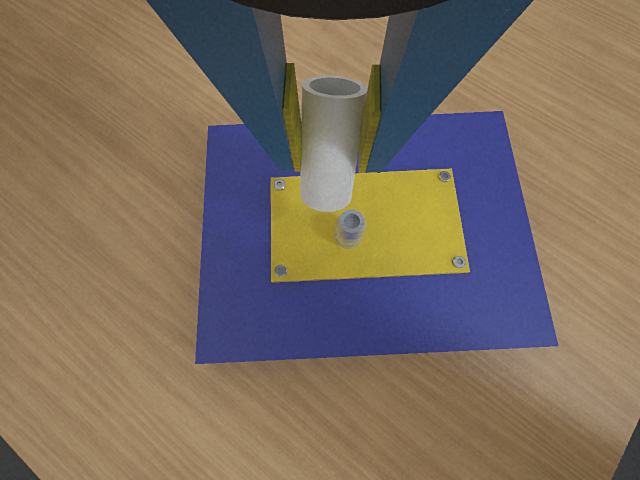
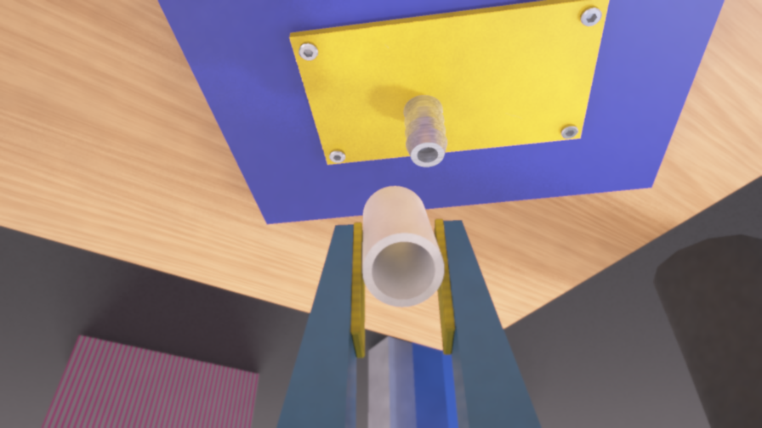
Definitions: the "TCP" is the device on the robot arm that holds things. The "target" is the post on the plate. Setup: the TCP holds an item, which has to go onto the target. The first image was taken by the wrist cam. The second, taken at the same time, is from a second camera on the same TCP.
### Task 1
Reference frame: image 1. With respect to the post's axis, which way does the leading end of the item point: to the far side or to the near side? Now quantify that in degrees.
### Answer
Near side, 31 deg

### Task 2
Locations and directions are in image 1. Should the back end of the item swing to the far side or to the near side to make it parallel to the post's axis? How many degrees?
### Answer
Near side, 31 deg
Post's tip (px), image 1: (352, 221)
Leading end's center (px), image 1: (325, 196)
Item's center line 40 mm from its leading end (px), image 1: (334, 91)
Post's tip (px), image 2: (427, 155)
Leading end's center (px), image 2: (394, 215)
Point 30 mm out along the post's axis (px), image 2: (434, 219)
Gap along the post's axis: 28.2 mm
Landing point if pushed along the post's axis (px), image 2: (392, 155)
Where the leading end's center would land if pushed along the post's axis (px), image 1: (325, 219)
